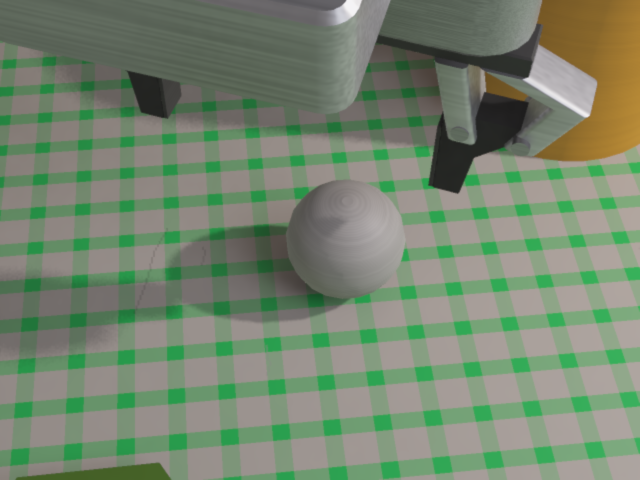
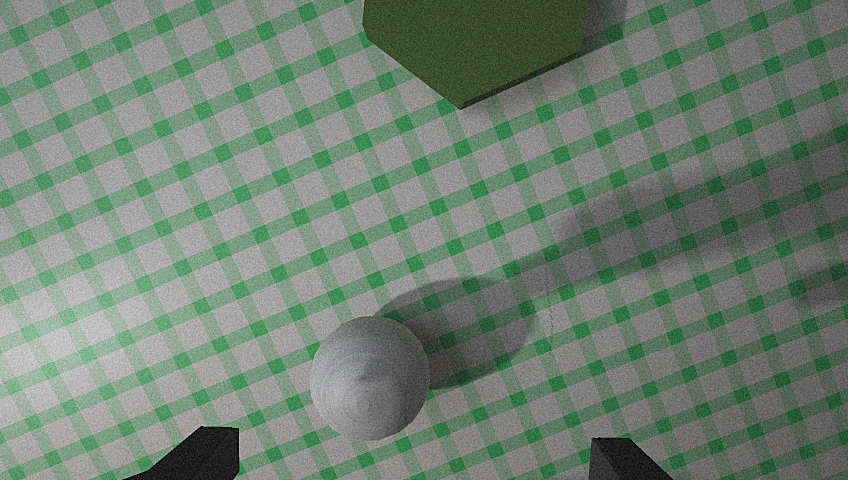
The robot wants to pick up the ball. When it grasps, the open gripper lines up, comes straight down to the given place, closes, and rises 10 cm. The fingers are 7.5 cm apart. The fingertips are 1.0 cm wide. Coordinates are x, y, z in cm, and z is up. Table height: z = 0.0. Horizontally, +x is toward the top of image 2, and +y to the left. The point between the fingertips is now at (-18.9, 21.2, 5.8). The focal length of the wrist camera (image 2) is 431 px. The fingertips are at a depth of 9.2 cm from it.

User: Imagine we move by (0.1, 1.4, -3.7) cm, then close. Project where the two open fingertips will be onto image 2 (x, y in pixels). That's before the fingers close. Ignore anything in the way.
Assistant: (244, 372) and (496, 379)

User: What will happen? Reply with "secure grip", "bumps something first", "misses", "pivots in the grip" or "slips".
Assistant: secure grip
